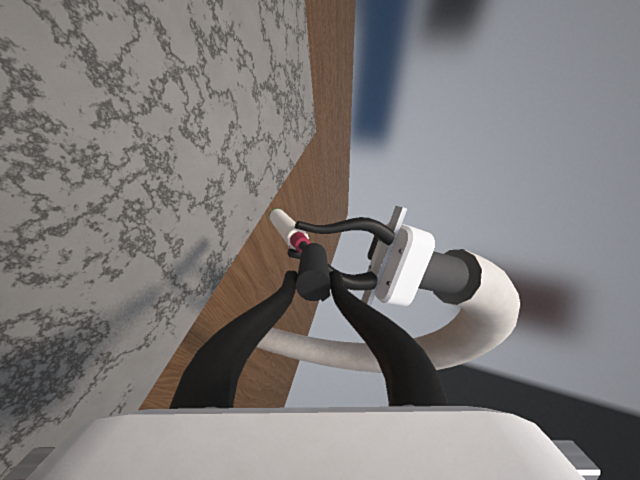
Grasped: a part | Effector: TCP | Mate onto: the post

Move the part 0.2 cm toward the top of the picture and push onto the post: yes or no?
No. That move goes the wrong way. Swing the part's tail end 19 degrees to the right, pivoting on its leading end. Move the part 0.2 cm toward the bottom of the picture. Then slide it straight on.
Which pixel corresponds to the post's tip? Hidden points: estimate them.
(306, 249)
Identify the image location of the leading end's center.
(313, 254)
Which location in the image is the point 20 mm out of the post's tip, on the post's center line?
(315, 258)
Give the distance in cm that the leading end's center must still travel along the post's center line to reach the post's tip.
1.7 cm
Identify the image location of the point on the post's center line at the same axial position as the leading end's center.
(313, 256)
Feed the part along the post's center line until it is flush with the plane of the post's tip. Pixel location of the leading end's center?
(307, 247)
